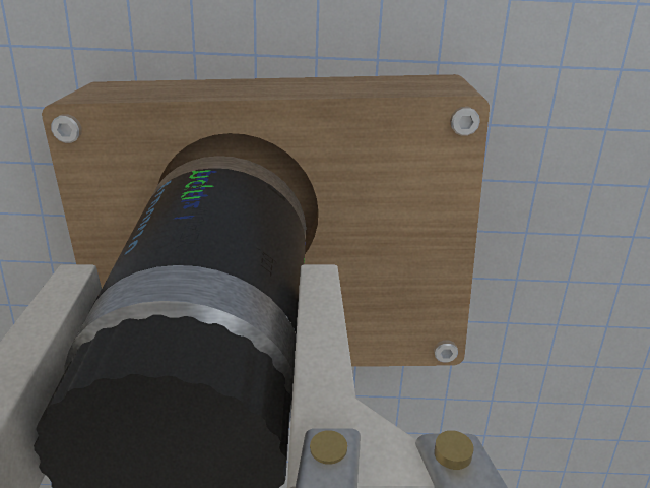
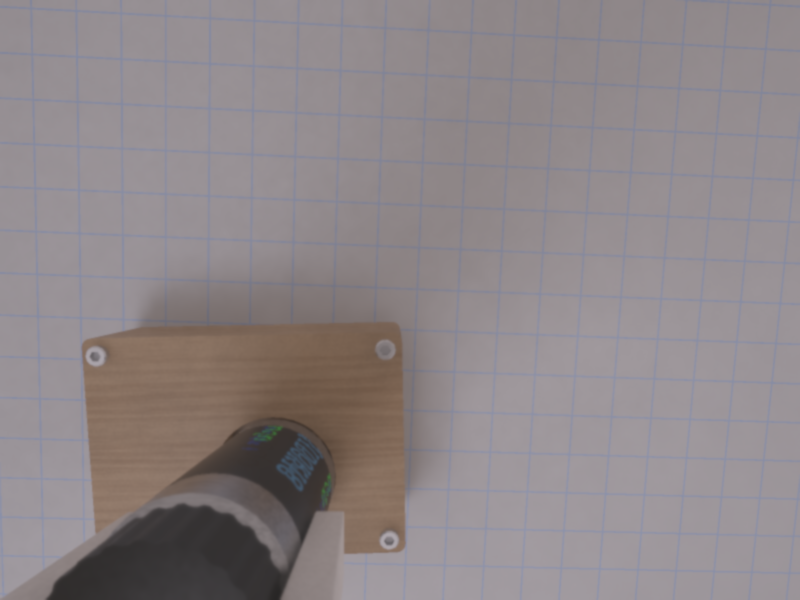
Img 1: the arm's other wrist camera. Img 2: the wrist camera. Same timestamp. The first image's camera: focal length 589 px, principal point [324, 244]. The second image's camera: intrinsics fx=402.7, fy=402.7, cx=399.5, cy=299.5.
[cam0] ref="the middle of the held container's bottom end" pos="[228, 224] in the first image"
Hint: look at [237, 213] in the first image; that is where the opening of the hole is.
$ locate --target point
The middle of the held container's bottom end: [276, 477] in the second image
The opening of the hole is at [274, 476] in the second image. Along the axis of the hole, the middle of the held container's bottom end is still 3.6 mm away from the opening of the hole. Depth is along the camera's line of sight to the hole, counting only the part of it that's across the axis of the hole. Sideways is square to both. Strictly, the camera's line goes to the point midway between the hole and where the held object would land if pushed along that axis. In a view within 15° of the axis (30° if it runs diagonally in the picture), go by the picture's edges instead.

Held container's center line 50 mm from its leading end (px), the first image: [187, 372]
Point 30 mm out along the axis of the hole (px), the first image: [215, 271]
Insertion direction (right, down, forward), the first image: [0.01, -0.44, 0.90]
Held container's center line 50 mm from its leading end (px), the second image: [201, 580]
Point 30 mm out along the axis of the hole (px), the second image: [241, 536]
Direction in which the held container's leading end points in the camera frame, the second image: [-0.01, 0.04, 1.00]
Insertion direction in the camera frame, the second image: [-0.02, -0.07, 1.00]
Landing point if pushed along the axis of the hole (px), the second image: [279, 472]
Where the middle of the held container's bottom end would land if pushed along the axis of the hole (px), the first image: [230, 218]

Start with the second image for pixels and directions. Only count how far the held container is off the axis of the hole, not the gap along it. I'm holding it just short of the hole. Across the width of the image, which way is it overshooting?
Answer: To the right.

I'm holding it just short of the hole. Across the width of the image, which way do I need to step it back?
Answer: To the left.

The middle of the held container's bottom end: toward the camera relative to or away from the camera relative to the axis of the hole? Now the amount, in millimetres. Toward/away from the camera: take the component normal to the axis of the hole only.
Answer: Toward, 2 mm

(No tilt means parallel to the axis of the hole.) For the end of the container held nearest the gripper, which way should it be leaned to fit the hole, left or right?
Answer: right

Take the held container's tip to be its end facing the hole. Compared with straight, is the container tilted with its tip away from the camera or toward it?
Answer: It's tilted with its tip away from the camera.

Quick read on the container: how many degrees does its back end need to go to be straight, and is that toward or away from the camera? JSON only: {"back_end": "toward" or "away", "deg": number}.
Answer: {"back_end": "away", "deg": 5.0}
